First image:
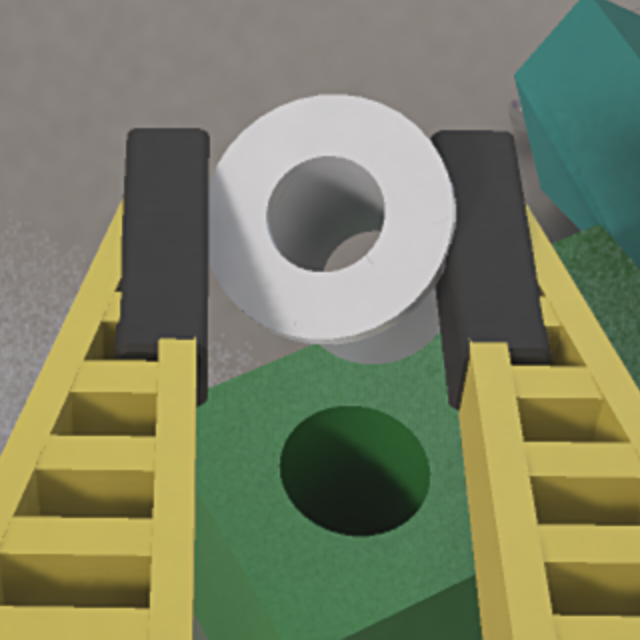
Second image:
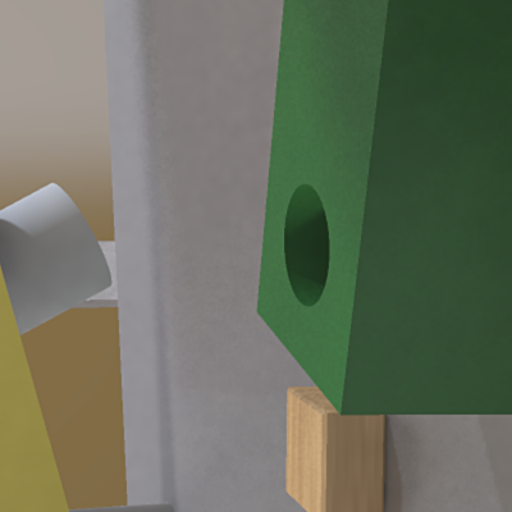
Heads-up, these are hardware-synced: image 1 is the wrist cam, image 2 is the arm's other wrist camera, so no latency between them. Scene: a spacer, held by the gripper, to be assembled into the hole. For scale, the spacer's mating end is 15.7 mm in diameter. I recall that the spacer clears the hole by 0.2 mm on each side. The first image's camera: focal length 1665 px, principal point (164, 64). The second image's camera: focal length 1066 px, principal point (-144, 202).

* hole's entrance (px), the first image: (354, 469)
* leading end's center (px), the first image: (374, 282)
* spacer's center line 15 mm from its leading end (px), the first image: (342, 238)
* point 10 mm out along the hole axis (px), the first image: (361, 415)
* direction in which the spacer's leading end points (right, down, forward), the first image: [0.29, 0.37, 0.88]
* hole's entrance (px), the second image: (305, 245)
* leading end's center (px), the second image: (79, 235)
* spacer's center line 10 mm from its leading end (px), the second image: (13, 270)
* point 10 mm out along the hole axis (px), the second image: (227, 246)
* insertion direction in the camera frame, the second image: [1.00, -0.01, -0.05]
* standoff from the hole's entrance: 29 mm
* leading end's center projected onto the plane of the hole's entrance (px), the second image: (300, 232)
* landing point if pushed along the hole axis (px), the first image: (353, 450)
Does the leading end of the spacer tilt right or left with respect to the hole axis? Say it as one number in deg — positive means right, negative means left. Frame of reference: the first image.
12.0
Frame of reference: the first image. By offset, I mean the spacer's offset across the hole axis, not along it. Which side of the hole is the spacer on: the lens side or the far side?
the far side
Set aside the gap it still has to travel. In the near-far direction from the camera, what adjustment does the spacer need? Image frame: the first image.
Move it nearer the camera.
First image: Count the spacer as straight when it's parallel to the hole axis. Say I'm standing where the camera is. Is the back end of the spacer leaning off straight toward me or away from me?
Toward
